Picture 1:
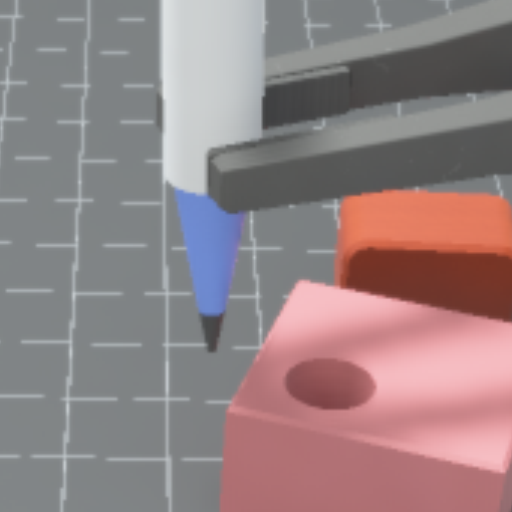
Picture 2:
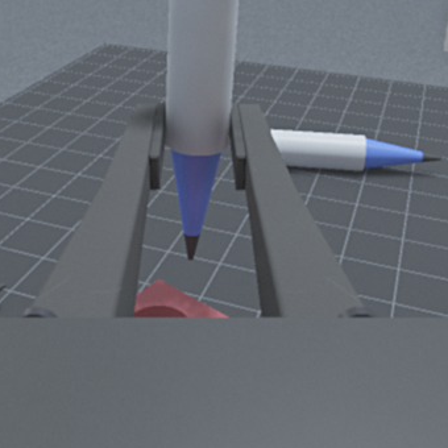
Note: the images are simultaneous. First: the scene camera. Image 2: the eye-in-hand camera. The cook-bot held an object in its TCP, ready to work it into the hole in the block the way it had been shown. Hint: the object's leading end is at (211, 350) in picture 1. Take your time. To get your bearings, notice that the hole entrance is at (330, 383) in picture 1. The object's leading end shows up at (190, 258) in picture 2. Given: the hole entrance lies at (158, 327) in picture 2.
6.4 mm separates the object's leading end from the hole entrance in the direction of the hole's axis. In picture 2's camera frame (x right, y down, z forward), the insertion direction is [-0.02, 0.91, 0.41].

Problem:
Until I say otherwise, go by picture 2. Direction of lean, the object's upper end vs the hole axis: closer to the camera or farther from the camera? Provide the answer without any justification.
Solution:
farther
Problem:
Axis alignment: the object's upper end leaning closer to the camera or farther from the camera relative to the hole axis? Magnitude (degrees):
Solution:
farther, 2°
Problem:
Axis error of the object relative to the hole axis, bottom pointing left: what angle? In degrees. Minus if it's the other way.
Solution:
2
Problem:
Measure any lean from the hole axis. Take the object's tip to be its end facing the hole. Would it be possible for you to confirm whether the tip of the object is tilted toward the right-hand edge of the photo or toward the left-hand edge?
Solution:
It is tilted toward the left-hand edge.
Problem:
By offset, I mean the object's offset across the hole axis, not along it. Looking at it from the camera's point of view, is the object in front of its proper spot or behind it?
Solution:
behind
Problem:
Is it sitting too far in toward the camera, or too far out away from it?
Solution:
Too far out away from it
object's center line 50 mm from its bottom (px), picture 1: (213, 89)
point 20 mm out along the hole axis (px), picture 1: (340, 289)
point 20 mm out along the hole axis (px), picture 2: (157, 261)
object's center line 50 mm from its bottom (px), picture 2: (199, 88)
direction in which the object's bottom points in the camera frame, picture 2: [-0.05, 0.92, 0.38]
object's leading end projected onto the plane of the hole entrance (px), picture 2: (190, 277)
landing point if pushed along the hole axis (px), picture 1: (210, 379)
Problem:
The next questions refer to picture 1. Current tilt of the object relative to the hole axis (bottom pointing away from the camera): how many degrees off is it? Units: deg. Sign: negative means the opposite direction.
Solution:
-1
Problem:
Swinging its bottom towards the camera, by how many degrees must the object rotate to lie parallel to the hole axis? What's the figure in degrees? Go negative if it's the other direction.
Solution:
-1
